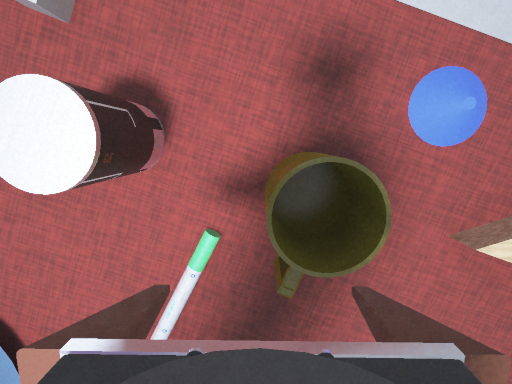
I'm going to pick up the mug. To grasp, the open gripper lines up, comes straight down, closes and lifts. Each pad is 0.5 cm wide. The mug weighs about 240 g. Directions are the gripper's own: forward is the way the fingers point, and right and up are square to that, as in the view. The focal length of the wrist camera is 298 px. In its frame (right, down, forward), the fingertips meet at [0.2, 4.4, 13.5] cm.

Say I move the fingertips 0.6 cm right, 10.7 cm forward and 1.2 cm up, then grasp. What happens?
It's held firmly, and lifts cleanly.
